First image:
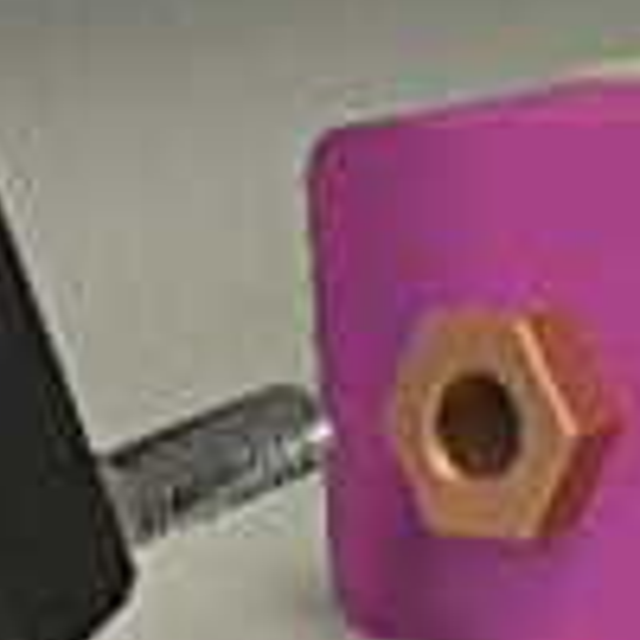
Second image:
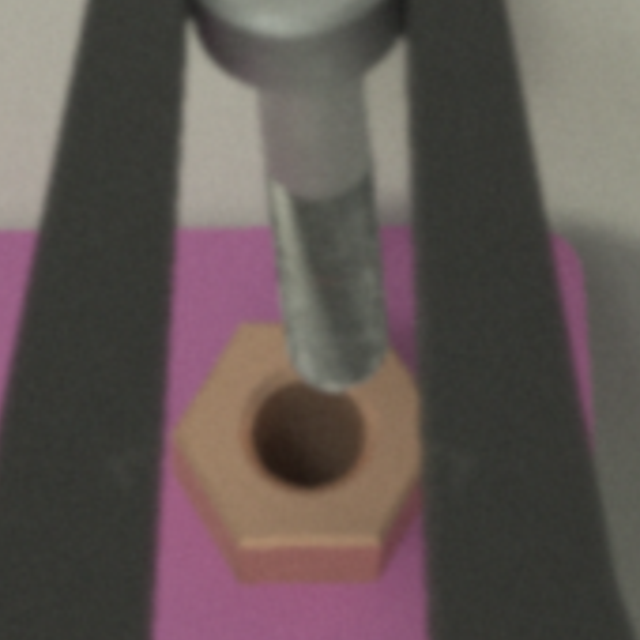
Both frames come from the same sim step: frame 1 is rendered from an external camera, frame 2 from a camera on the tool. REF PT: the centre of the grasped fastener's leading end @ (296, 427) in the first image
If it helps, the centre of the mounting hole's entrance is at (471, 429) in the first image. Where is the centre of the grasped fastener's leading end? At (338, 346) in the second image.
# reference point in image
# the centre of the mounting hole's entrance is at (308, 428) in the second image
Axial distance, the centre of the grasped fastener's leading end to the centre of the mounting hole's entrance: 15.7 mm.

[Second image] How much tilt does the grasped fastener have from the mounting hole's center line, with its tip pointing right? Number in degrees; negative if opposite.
4
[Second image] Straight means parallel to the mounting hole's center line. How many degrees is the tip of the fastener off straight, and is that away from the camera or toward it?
4°, toward the camera
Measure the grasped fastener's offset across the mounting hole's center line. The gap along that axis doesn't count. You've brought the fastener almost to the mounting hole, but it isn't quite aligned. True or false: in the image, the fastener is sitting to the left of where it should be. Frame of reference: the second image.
False
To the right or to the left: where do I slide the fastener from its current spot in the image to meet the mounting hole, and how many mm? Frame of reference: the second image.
To the left, 2 mm
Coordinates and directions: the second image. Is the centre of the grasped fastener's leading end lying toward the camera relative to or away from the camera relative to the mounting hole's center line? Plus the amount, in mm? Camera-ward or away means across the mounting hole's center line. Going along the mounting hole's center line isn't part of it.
3 mm toward
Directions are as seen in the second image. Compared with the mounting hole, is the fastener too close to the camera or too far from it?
Too close
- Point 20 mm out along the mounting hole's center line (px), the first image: (272, 487)
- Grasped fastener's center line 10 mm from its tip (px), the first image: (198, 468)
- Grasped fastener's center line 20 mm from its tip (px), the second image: (316, 146)
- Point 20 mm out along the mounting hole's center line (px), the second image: (311, 264)
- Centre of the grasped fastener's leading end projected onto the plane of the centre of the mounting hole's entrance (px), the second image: (334, 471)
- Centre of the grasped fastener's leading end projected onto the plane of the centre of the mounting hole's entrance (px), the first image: (450, 384)
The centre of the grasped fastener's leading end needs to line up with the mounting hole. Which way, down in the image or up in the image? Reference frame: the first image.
Down
